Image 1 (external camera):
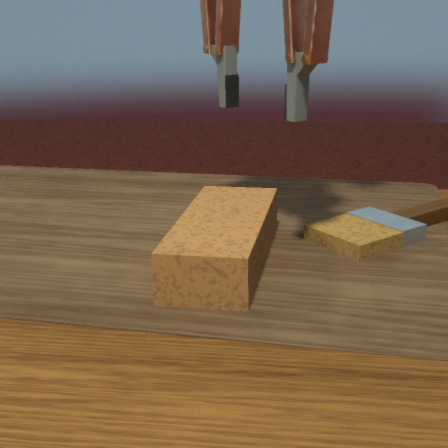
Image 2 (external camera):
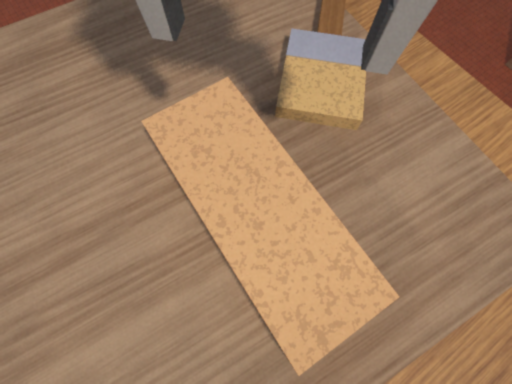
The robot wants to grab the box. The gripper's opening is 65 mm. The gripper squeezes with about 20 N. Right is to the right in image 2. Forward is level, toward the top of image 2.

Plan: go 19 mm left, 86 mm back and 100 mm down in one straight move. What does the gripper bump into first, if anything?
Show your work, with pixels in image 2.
Path of the gripper's tip: (269, 43) to (230, 305)
Height above the table: 102 mm to 1 mm
After 91 mm, a finger hits the box at (306, 246).
Answer: The box
